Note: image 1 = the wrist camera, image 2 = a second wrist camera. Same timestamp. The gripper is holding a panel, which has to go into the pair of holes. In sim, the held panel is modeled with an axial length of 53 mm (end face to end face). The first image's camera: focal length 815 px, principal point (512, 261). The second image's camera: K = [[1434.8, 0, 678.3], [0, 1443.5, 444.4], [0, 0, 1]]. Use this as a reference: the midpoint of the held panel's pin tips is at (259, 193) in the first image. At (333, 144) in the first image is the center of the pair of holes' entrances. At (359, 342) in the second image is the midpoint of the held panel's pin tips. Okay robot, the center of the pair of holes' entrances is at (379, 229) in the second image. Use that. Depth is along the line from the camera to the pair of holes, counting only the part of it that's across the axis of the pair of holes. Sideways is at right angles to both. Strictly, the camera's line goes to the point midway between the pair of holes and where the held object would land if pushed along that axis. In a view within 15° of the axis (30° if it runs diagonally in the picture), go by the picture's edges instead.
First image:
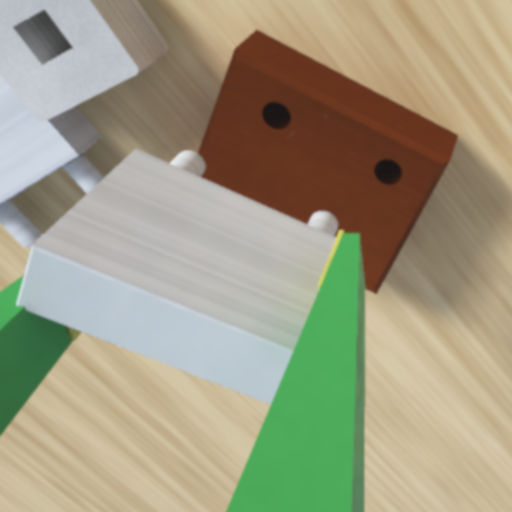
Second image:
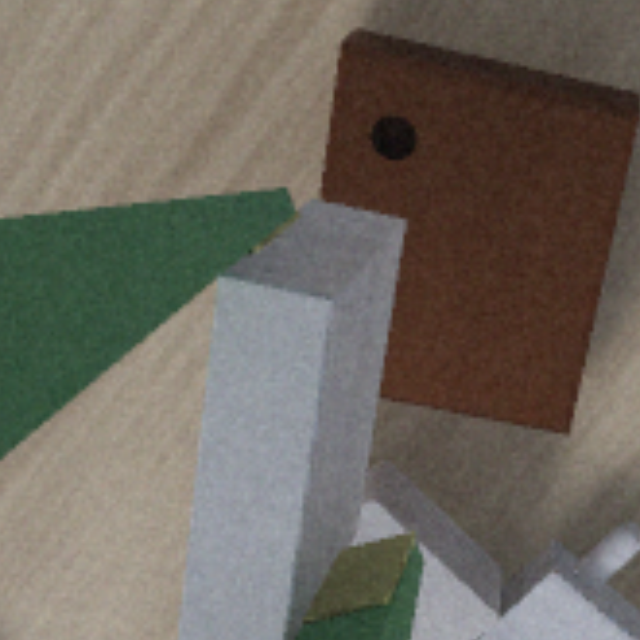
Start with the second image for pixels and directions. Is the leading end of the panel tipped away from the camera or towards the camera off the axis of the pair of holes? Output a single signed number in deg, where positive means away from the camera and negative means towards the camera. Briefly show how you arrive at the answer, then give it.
If it were straight, the panel would be seen about 22° from end-on
It's seen about 21° from end-on
Its back end leans 22 - 21 = 1° towards the camera, so its leading end points away from the camera
Final answer: +1
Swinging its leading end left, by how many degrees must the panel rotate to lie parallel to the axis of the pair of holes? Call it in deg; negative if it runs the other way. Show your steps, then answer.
Leading end at (359, 342)
50 mm back along its center line: (258, 473)
If it were straight, that would be at (289, 497)
The difference has a component of 38.2 px left
At about 9.35 px/mm, that's 38.2 / 9.35 = 4.1 mm
Its back end leans asin(4.1 / 50) = 5° that way, so its leading end points right
Final answer: +5
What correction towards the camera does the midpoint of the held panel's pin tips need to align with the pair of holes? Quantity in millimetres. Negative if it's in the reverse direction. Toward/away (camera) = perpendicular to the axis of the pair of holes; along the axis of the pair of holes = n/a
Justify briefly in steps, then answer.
The second image: leading end at (359, 342), pair of holes at (379, 229)
The first image: leading end at (259, 193), pair of holes at (333, 144)
Let g be the gap along the axis, d the offset away from the second image's camera, and s the offset to the right in the second image
s ≈ 4.4 mm
In the second image it looks 15.4 mm out along the axis: 0.3 g + 0.95 d - 0.03 s = 15.4
In the first image it looks 17.2 mm out along the axis: 0.48 g - 0.14 d + 0.86 s = 17.2
Solving: g = 30.0 mm, d = 6.9 mm
Final answer: +6.9
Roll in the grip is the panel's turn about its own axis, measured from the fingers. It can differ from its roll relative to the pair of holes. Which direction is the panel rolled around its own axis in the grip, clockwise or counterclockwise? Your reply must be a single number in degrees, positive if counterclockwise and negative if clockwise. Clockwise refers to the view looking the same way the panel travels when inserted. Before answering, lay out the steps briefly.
Across its leading end, its midline runs from (338, 337) to (379, 346)
Square in the fingers, that would run from (339, 347) to (378, 336)
So it's rolled about 28° clockwise
Final answer: -28
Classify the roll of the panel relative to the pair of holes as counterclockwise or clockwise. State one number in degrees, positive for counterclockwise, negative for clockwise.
+1
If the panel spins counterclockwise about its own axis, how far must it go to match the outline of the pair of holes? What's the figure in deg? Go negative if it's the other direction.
-1
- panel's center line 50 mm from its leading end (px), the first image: (174, 325)
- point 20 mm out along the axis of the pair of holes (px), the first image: (310, 181)
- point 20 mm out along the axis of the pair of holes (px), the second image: (360, 266)
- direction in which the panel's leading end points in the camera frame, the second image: [0.01, -0.35, 0.94]
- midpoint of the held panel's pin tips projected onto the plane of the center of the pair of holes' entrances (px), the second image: (387, 279)
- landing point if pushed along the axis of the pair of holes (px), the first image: (299, 137)
